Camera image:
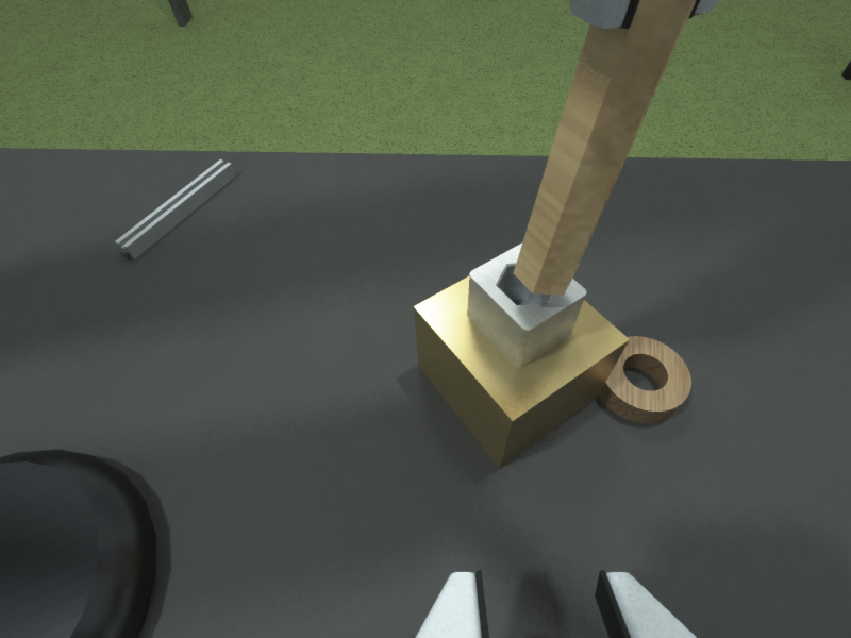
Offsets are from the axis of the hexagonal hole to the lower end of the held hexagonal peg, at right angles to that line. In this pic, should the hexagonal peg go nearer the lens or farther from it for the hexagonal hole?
Farther
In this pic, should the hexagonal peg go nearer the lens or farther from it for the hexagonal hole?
Farther
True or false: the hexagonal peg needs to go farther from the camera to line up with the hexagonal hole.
True
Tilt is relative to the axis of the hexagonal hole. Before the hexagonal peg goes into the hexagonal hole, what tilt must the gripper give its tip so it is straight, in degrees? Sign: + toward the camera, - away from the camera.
-6°
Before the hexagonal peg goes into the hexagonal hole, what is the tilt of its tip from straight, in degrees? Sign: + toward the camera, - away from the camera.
+6°
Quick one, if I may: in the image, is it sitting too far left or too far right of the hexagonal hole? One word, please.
right
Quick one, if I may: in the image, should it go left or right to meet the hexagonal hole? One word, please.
left
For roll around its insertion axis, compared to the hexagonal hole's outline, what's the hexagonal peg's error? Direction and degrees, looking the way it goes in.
Clockwise 4°
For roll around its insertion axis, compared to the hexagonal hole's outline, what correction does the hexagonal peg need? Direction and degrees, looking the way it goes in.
Counterclockwise 4°
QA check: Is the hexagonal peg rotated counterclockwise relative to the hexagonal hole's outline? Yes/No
No
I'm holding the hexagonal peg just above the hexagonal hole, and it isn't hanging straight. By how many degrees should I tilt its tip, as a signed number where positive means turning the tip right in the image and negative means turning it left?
5°
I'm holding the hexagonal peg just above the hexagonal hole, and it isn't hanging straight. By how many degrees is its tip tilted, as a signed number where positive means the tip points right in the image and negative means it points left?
-5°
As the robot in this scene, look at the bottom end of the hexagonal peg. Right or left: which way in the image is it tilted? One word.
left
